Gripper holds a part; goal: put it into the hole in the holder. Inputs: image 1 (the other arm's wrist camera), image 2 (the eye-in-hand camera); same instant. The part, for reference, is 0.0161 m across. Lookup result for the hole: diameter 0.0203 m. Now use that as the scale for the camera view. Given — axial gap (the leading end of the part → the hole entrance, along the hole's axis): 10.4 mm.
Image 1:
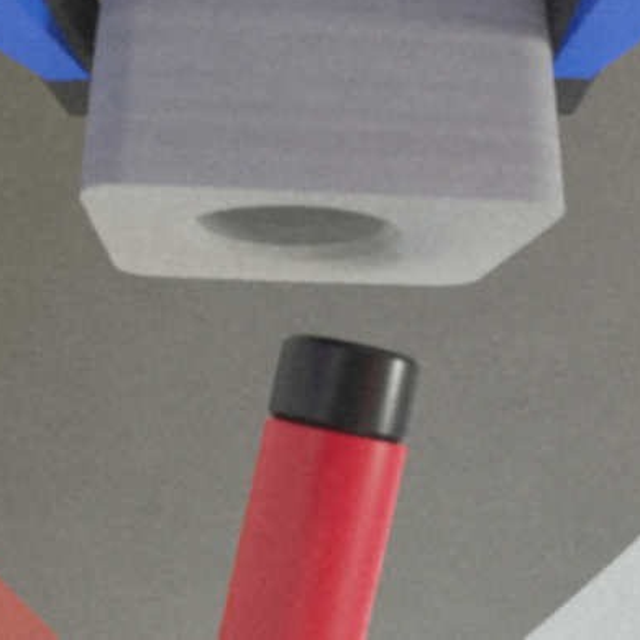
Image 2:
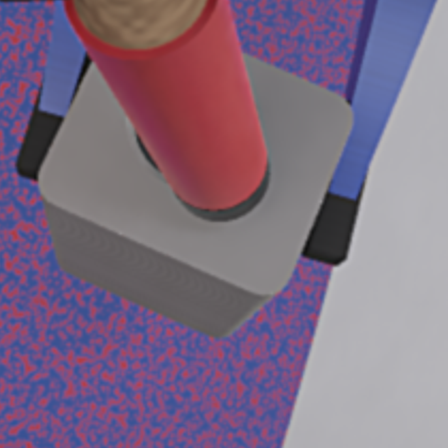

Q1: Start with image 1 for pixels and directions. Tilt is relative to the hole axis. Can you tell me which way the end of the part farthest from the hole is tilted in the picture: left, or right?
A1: Left
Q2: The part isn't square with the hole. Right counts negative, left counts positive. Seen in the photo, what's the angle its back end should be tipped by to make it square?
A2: -12°
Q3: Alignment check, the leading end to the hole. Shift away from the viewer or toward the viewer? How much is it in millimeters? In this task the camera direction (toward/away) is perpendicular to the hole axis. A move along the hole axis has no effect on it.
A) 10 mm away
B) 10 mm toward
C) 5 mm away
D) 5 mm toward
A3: B
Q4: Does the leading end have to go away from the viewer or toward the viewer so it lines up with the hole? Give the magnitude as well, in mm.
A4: Toward, 10 mm
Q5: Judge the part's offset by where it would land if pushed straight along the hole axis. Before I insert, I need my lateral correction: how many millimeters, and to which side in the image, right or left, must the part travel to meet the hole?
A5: 7 mm, left
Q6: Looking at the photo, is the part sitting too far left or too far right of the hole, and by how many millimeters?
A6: Too far right, 7 mm
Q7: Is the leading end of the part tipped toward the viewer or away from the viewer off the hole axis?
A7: Toward
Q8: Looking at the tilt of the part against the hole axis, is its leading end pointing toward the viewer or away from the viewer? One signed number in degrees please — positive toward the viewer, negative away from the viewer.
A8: 3
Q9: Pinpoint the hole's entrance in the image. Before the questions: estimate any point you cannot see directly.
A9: (291, 236)
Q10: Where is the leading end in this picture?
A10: (353, 347)
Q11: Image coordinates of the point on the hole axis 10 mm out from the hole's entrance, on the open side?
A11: (289, 330)
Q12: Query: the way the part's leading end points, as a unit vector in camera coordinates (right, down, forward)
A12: [0.21, -0.95, 0.24]
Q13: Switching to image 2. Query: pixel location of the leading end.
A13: (221, 174)
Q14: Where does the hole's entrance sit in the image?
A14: (193, 123)
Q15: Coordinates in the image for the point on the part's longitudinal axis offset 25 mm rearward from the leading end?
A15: (202, 130)
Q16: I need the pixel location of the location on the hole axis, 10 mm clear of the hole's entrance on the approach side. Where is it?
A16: (197, 106)
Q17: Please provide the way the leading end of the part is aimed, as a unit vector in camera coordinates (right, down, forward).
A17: [0.17, 0.26, 0.95]
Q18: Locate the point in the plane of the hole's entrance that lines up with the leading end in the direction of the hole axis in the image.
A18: (215, 189)
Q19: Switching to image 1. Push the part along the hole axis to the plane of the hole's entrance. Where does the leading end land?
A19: (353, 258)
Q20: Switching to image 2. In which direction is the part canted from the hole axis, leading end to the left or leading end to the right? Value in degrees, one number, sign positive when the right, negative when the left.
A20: 11
